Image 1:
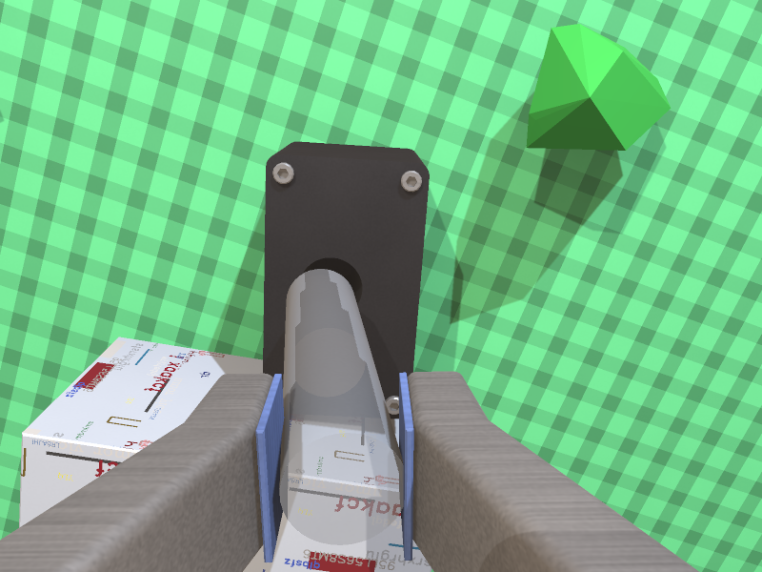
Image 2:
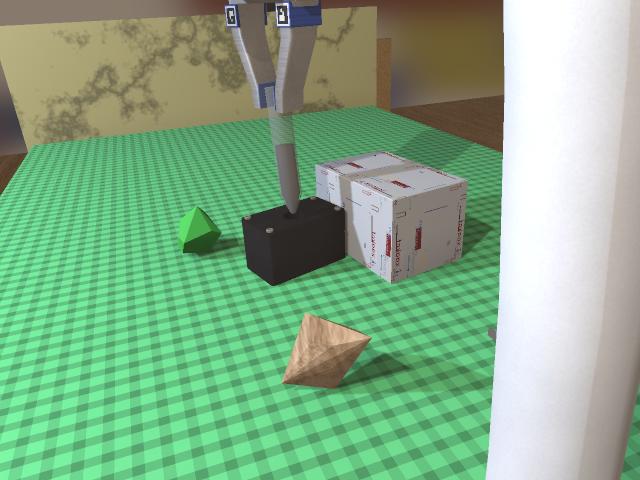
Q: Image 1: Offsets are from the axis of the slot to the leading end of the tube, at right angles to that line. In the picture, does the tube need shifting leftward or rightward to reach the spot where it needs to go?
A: It needs shifting rightward.

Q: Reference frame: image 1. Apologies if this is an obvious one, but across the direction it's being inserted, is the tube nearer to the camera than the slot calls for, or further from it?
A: nearer

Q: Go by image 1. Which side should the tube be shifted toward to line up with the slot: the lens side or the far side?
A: the far side

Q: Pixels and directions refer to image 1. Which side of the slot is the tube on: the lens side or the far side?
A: the lens side

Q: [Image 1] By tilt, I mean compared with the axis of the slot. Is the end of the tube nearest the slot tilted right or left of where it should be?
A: left

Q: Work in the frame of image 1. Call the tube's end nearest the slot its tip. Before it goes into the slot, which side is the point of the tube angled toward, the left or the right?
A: It's angled toward the left.

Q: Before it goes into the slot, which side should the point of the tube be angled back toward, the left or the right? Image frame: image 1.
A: It should be angled back toward the right.
